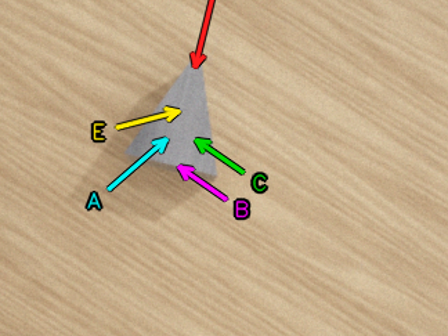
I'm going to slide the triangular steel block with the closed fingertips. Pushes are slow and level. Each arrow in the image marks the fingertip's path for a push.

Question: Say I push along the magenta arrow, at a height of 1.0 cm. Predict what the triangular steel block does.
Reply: It slides along with almost no turn.
